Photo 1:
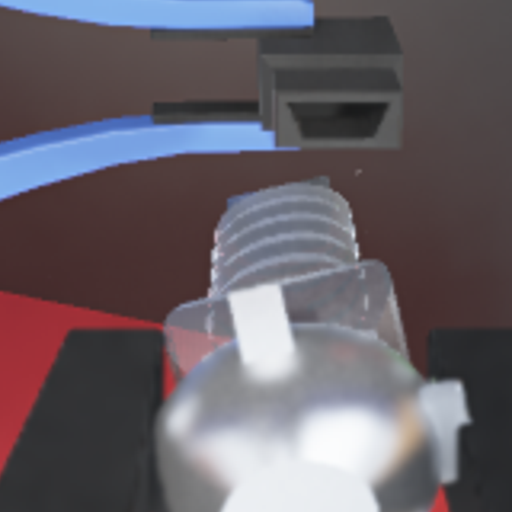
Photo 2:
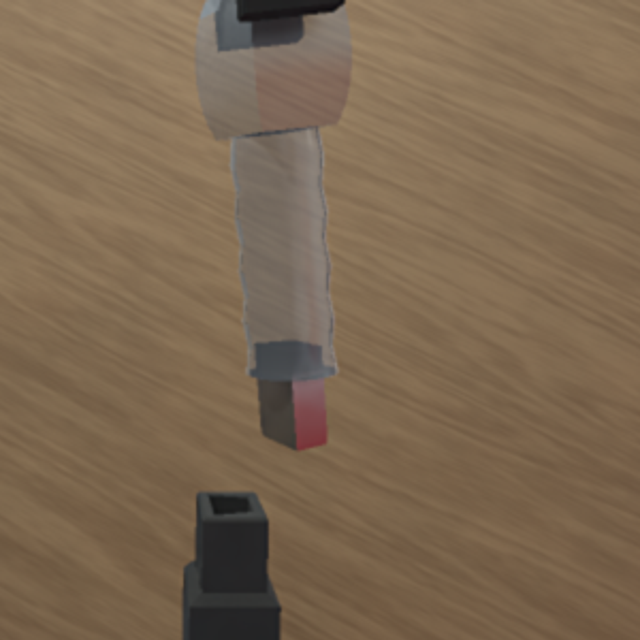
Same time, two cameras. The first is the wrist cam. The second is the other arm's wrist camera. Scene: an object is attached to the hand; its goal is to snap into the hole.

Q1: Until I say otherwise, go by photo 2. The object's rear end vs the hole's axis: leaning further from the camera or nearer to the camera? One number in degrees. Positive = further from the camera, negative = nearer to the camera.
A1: -2
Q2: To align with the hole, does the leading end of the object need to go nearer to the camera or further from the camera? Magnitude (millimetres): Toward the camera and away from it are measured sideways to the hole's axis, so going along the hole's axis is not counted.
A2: Further, 6.9 mm
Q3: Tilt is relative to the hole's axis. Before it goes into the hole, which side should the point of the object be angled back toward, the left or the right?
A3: It should be angled back toward the left.
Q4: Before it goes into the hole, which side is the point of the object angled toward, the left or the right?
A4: It's angled toward the right.
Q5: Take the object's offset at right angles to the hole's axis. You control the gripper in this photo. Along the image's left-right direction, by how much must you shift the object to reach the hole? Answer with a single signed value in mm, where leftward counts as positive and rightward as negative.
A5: +7.5 mm
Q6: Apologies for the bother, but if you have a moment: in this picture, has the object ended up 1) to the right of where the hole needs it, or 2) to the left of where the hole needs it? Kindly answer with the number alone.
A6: 1
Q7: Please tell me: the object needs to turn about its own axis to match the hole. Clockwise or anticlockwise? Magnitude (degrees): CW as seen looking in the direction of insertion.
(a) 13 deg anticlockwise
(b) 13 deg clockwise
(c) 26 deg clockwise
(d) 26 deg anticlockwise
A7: b
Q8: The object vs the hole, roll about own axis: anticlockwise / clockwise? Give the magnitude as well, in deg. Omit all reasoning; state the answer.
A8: Anticlockwise, 13 deg
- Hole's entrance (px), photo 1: [338, 121]
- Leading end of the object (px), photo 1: [281, 203]
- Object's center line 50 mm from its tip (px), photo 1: [292, 406]
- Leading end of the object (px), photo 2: [296, 441]
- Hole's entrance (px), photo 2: [231, 503]
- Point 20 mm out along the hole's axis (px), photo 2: [234, 337]
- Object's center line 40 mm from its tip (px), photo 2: [269, 74]
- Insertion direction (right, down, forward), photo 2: [0.00, 0.97, 0.25]
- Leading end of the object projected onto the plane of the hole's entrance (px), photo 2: [294, 516]
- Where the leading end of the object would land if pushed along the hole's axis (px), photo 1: [279, 173]
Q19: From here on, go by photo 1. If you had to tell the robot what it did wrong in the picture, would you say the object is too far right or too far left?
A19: I'd say it's too far left.
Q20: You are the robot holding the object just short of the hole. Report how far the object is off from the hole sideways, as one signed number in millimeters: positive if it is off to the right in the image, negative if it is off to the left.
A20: -8.5 mm
